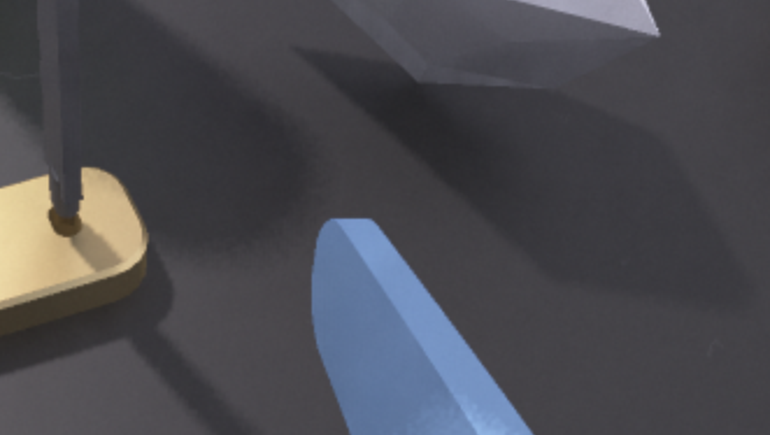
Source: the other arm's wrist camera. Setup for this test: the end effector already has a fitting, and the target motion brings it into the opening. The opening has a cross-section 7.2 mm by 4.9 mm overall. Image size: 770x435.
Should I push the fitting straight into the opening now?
Yes. It's lined up and straight, so push it straight in.
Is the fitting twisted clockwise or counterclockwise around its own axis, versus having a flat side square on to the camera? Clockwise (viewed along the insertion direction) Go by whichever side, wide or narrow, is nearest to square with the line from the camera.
counterclockwise
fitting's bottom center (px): (64, 203)
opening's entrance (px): (64, 219)
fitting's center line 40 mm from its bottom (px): (57, 15)
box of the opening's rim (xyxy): [47, 202, 82, 237]
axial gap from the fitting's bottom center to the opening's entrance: 4.2 mm
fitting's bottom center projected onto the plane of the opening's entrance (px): (65, 219)
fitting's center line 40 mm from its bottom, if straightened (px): (57, 15)
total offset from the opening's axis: 0.1 mm
